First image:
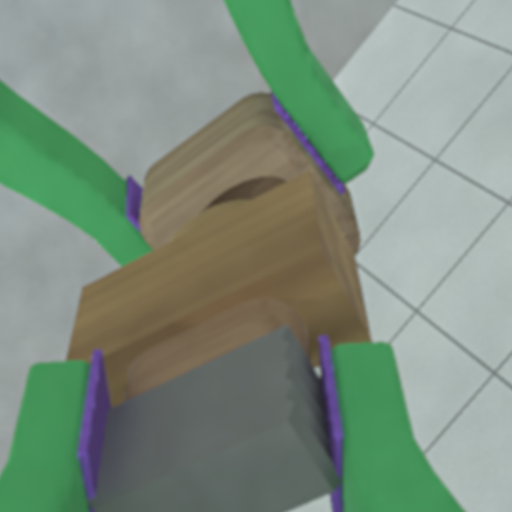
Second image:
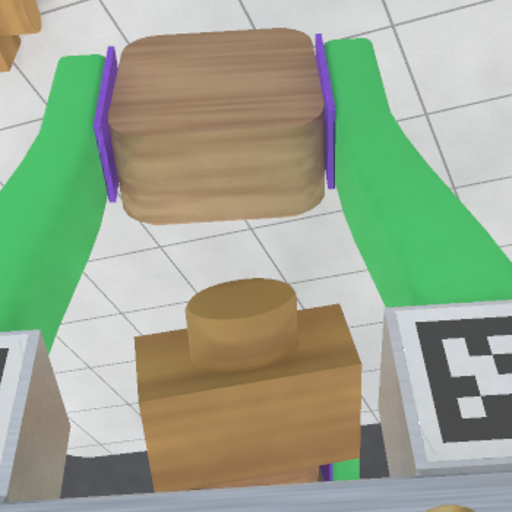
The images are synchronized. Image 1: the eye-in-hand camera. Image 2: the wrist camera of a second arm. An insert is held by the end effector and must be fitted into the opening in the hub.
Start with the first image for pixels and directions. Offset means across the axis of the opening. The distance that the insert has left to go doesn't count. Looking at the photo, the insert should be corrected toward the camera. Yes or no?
No

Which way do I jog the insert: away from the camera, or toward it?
away

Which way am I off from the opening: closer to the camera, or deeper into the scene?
Closer to the camera.

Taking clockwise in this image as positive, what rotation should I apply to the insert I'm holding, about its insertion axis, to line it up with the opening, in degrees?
-8°

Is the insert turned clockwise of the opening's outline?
Yes.

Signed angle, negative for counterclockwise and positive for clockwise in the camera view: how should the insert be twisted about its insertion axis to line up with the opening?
-8°

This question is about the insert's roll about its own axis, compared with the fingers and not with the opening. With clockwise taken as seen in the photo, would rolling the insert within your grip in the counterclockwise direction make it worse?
Yes

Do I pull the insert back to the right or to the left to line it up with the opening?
right
